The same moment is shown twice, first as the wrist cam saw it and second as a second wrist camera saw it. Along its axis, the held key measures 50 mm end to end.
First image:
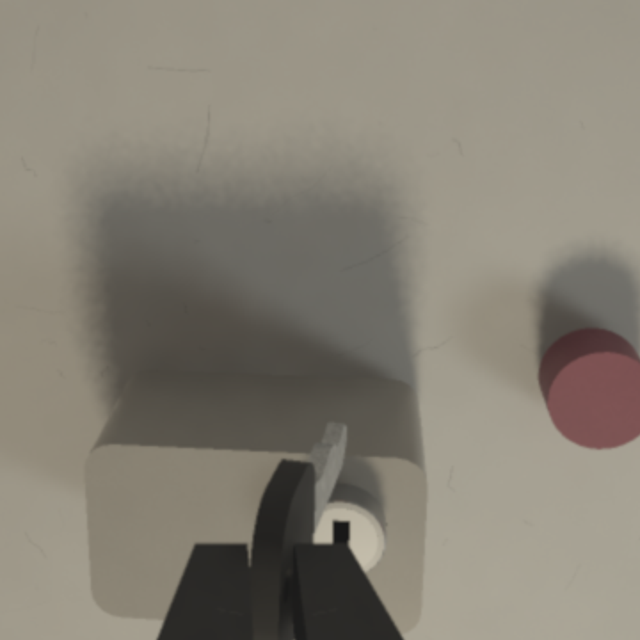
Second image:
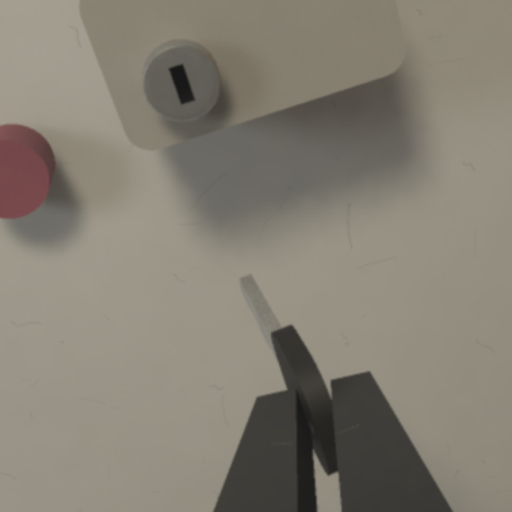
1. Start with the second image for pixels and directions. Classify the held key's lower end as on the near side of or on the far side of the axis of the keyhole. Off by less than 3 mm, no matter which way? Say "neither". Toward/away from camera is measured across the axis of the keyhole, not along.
far side

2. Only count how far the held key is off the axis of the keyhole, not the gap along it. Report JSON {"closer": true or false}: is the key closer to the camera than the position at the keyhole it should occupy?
{"closer": false}

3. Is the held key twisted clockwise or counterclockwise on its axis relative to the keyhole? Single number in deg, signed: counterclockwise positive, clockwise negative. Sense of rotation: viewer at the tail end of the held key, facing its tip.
-1

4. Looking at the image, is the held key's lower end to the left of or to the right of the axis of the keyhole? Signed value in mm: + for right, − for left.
4.9

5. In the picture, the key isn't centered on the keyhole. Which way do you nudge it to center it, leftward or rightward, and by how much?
Leftward, 4.9 mm

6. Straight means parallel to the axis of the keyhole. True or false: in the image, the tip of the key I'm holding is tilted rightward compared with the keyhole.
False

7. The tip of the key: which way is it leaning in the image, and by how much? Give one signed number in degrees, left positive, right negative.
8°

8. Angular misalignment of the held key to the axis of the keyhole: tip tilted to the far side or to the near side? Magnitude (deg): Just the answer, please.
near side, 2 deg

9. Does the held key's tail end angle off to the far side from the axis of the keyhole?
yes
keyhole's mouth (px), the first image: [340, 540]
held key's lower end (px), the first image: [338, 433]
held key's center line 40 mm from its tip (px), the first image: [282, 559]
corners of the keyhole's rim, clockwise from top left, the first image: [332, 519], [350, 520], [349, 560], [331, 559]
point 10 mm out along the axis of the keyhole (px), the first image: [339, 569]
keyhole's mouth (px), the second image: [182, 84]
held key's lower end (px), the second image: [246, 285]
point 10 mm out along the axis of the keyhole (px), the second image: [183, 96]
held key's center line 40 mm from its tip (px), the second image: [310, 401]
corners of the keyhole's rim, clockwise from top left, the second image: [168, 68], [182, 63], [195, 100], [181, 104]
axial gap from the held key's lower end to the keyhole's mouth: 28.7 mm
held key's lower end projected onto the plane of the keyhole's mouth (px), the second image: [233, 227]
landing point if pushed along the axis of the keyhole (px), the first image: [343, 363]

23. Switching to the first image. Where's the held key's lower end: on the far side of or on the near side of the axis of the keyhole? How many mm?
near side, 36.2 mm
